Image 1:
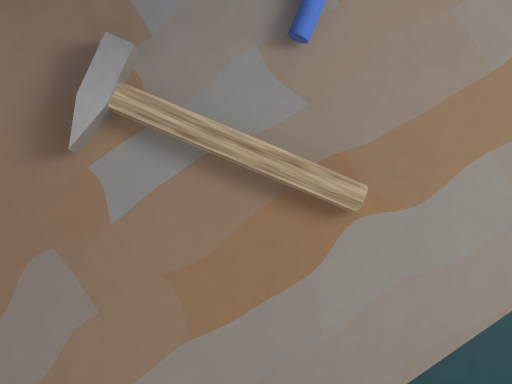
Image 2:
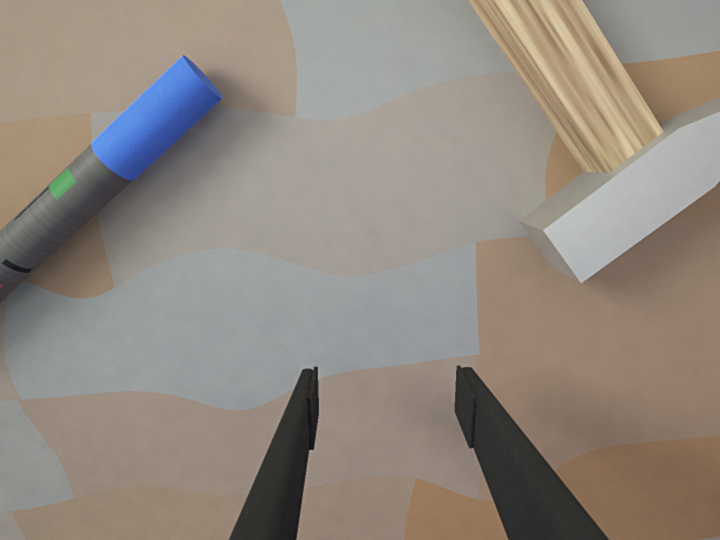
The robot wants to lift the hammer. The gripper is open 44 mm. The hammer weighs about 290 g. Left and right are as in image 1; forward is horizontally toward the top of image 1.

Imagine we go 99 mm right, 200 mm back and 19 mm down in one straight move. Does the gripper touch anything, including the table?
Yes.
